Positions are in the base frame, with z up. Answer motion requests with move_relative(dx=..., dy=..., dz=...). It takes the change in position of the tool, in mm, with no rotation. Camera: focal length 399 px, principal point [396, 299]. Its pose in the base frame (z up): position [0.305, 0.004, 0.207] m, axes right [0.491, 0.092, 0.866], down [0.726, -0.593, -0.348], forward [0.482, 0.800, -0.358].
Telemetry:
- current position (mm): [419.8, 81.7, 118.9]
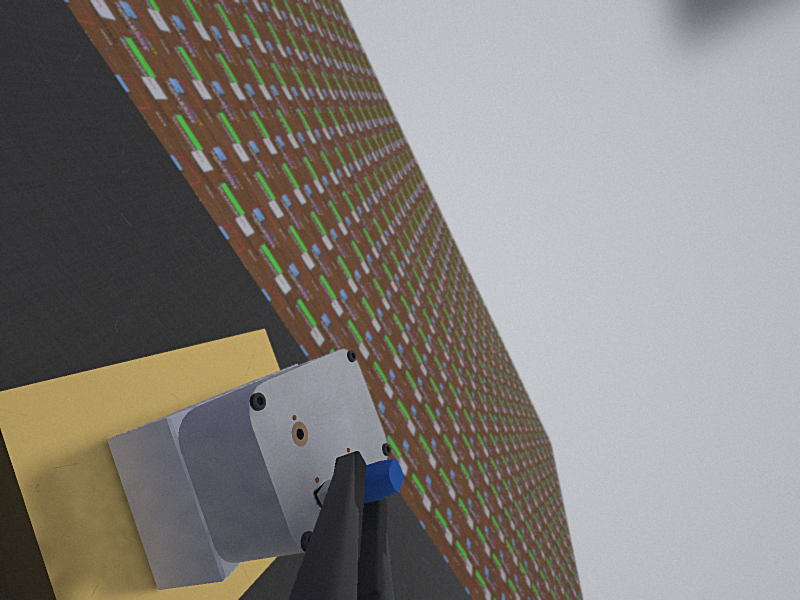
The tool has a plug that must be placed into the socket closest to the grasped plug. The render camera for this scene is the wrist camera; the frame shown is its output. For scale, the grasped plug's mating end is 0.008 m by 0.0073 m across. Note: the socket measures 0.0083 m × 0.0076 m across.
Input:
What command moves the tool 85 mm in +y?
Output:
move_relative(dx=0.0, dy=85.0, dz=0.0)

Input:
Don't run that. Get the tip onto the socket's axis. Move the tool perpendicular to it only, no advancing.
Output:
move_relative(dx=1.0, dy=0.7, dz=0.0)
